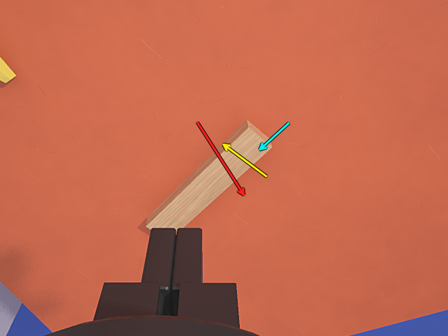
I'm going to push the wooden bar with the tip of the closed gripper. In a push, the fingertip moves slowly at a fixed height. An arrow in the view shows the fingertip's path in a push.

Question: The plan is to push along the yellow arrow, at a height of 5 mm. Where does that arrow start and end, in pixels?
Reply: From (266, 176) to (223, 144)

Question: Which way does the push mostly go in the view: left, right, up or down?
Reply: left

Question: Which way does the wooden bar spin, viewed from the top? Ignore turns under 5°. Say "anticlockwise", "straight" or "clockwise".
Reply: anticlockwise
